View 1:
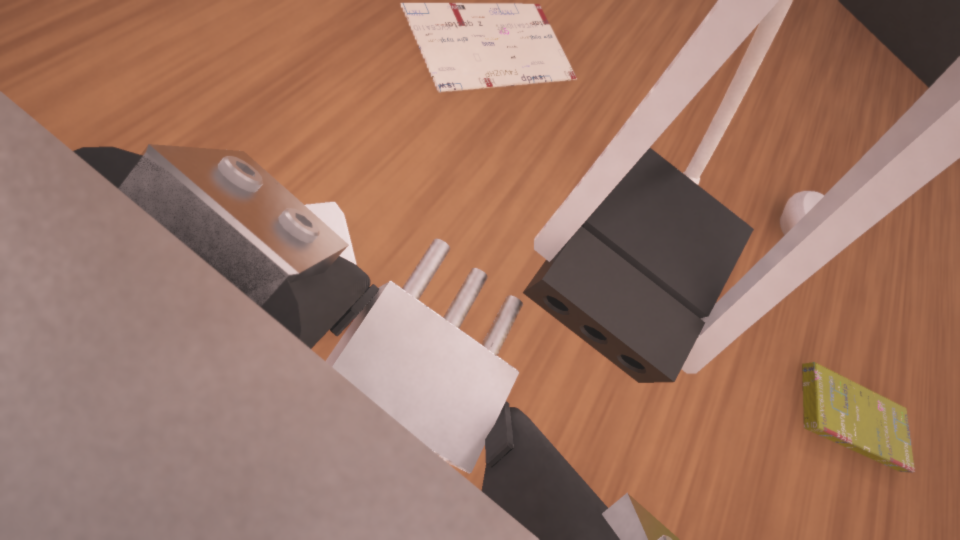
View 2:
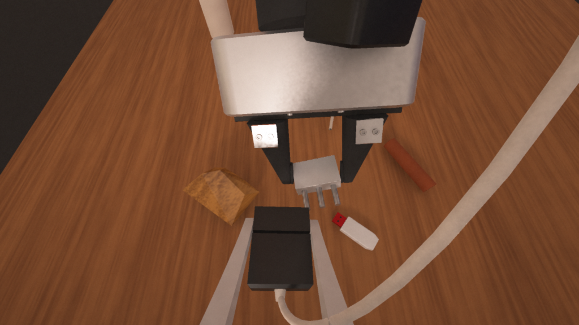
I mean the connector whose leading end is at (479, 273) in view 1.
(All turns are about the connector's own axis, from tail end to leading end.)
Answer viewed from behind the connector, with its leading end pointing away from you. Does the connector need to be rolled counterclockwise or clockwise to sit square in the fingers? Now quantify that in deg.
5° counterclockwise
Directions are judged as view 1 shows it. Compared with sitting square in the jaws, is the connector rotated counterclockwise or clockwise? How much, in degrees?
5° clockwise
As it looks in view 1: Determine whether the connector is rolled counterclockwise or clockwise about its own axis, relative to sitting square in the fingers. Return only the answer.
clockwise
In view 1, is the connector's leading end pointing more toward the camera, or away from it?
away
